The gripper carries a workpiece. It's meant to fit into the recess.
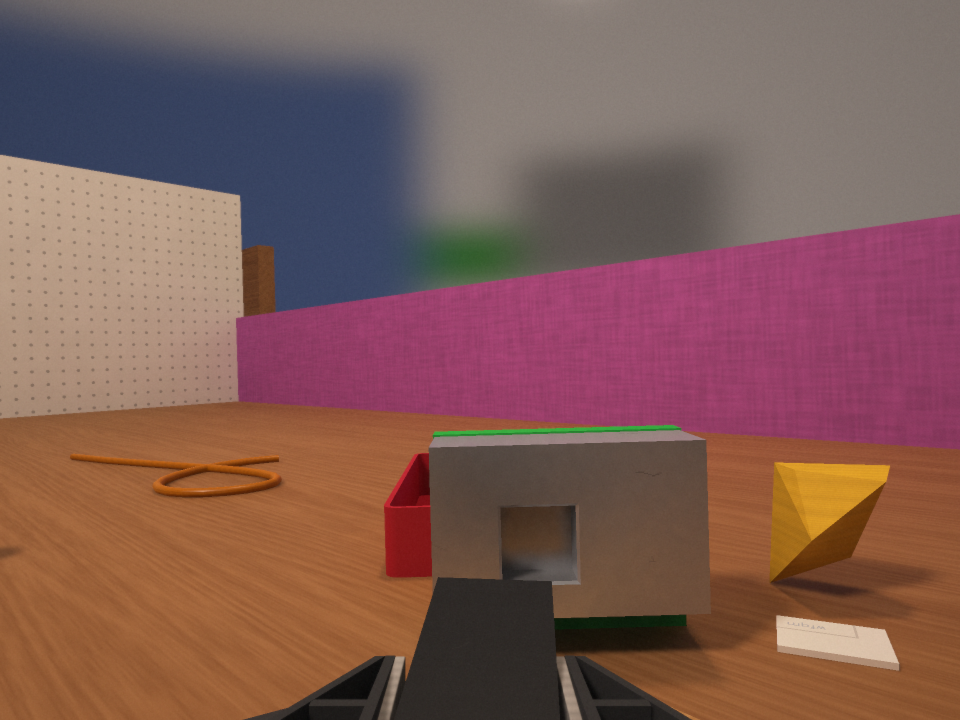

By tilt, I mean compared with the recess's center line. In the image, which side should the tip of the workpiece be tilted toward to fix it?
Left
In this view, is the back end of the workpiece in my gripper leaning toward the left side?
Yes
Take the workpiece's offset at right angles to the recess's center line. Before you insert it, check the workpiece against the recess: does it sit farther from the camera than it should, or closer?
Closer
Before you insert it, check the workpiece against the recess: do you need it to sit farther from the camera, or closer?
Farther
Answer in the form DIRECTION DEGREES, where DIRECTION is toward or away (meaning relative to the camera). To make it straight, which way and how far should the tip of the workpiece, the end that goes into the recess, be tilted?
away 7
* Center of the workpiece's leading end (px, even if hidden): (494, 630)
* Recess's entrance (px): (539, 544)
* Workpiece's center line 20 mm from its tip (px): (486, 703)
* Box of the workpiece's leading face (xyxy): [441, 578, 548, 681]
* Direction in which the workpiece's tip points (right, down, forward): [0.08, -0.14, 0.99]
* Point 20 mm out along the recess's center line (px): (546, 567)
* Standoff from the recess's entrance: 72.2 mm
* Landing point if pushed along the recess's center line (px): (489, 526)
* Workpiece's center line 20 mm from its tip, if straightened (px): (497, 686)
